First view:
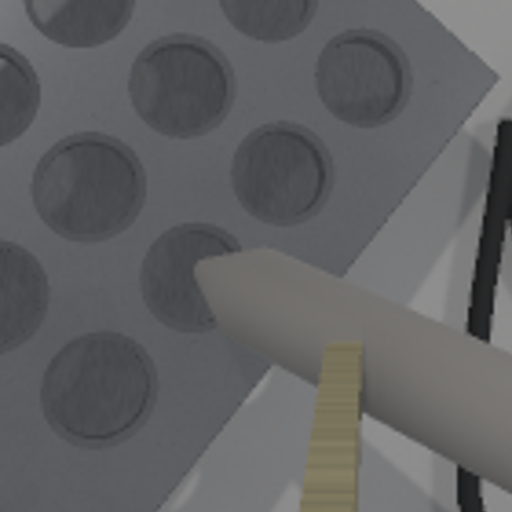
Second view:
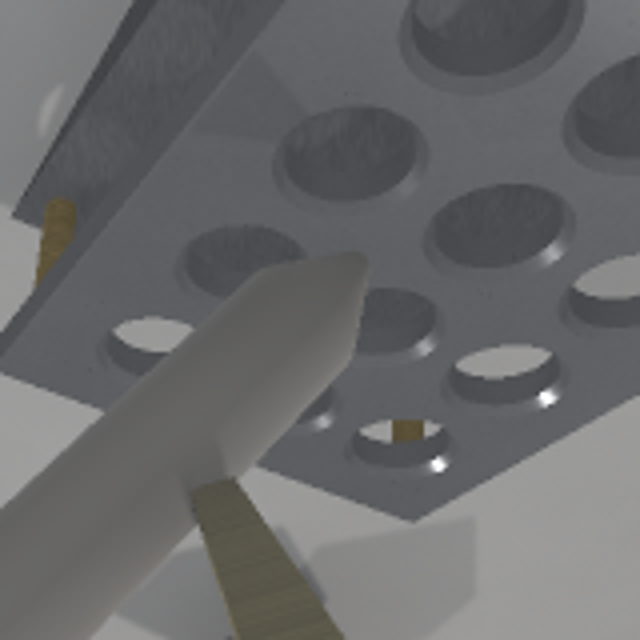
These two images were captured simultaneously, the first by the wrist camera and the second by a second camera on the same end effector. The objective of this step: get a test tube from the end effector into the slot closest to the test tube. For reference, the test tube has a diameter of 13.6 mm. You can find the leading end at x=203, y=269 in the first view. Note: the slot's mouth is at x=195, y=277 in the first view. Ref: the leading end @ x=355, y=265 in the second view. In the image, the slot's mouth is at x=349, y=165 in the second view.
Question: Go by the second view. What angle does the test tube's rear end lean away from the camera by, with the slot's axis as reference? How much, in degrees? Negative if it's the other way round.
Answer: -19
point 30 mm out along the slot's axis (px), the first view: x=226, y=274
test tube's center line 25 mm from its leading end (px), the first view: x=314, y=324
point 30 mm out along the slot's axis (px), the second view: x=347, y=386
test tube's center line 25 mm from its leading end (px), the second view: x=229, y=390
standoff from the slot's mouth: 13.6 mm
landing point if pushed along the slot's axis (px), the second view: x=356, y=170
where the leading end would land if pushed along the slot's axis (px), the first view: x=191, y=271
